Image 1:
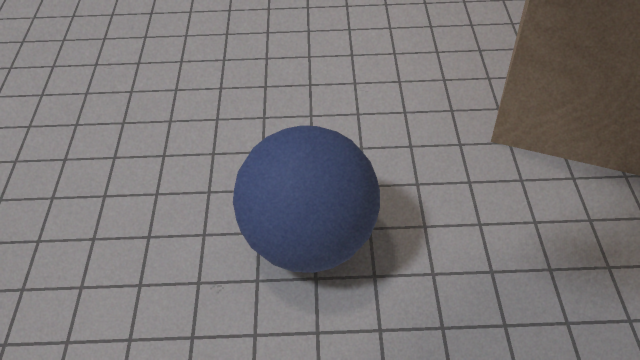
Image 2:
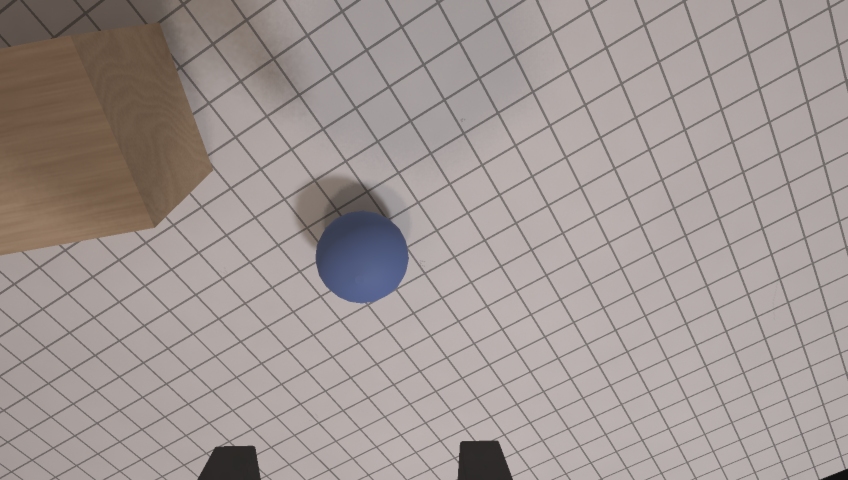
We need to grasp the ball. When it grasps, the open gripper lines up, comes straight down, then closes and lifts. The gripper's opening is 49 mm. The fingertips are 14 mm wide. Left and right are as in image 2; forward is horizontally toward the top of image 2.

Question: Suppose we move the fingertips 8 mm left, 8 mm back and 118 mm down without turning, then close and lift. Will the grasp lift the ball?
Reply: Yes
